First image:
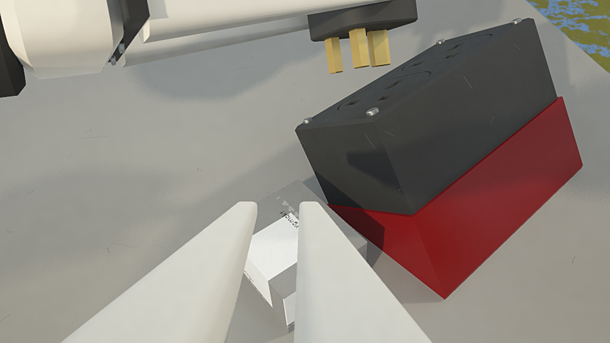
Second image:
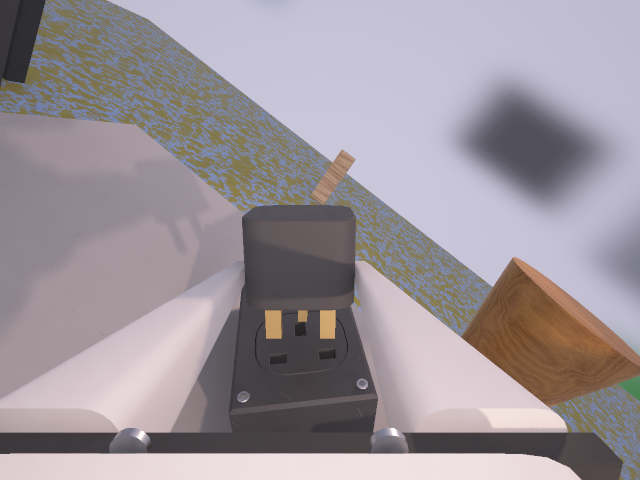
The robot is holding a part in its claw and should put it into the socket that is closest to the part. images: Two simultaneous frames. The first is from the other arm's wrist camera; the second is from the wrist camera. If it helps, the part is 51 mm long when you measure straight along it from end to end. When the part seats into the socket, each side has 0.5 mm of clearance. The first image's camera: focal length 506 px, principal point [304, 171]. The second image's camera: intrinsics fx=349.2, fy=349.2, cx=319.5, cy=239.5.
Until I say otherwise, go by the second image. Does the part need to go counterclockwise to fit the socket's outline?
Yes
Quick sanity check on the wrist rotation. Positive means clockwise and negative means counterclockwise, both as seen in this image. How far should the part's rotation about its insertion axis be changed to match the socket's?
-7°
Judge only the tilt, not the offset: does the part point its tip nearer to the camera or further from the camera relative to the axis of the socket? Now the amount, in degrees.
nearer, 17 deg
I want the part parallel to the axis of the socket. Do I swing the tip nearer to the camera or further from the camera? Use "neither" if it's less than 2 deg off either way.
further
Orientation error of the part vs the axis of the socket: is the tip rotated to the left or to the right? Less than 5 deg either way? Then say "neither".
neither
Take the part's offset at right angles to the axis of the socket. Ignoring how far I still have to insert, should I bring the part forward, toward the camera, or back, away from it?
I should bring it back.
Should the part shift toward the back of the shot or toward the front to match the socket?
Toward the back
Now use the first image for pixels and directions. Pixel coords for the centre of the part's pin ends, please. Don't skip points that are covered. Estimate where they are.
[366, 68]
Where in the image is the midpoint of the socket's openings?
[382, 91]
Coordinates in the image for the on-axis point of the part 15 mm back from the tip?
[362, 33]
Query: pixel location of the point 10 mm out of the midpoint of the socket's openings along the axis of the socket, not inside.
[374, 70]
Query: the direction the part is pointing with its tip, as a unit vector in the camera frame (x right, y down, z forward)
[0.15, 0.98, 0.15]
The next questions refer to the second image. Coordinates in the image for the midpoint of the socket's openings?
[301, 340]
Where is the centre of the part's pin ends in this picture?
[302, 326]
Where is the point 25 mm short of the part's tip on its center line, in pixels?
[301, 272]
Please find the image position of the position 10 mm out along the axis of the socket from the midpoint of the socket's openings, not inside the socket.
[300, 324]
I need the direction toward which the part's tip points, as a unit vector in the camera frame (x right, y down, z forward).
[0.00, 0.97, 0.24]
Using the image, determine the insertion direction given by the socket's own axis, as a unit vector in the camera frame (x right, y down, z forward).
[0.00, 0.85, 0.52]
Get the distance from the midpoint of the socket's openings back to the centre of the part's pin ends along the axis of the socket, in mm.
13 mm
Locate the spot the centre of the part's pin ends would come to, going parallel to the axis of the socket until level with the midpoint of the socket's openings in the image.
[302, 346]
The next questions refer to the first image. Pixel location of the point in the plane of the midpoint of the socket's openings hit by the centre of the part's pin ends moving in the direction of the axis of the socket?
[377, 94]
